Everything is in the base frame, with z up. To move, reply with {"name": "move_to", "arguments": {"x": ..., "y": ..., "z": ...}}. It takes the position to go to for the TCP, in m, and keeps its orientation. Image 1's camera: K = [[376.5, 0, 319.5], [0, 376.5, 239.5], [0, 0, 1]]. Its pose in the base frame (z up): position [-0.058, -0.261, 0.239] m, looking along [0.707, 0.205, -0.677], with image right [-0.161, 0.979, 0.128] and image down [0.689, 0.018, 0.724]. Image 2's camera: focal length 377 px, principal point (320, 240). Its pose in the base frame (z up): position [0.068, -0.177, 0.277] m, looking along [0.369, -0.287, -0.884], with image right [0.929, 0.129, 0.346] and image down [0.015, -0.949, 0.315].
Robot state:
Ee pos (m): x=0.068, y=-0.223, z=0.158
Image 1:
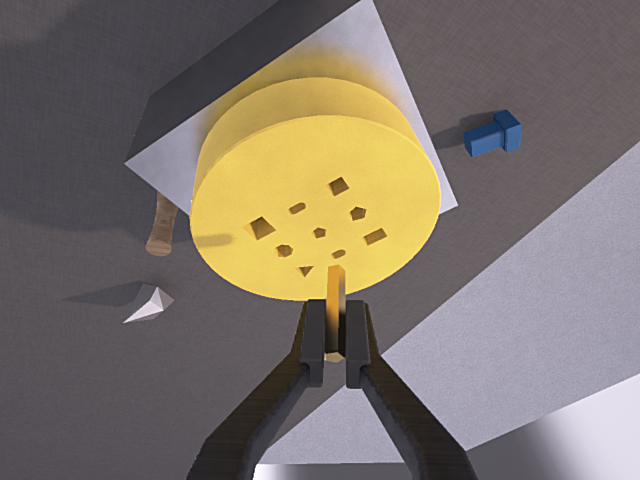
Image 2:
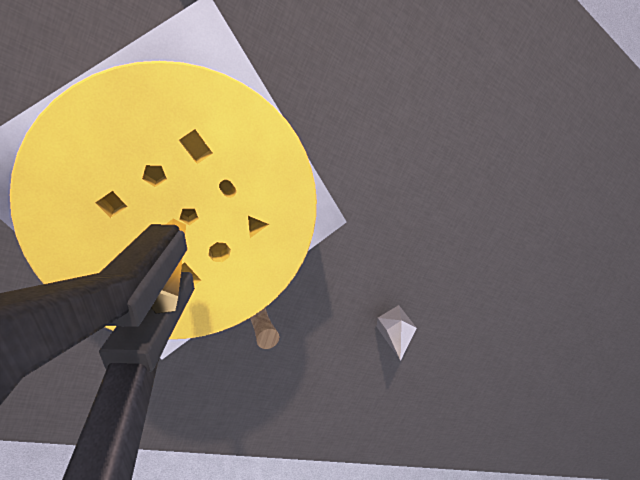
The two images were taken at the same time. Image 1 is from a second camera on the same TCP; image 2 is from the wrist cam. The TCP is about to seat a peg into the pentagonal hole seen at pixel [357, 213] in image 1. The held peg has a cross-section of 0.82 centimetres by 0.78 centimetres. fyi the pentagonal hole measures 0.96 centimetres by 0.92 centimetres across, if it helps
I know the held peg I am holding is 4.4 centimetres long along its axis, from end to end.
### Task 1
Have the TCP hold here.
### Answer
{"name": "move_to", "arguments": {"x": 0.068, "y": -0.223, "z": 0.158}}
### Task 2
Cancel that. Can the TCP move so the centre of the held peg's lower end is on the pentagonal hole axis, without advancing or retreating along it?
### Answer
{"name": "move_to", "arguments": {"x": 0.060, "y": -0.209, "z": 0.158}}
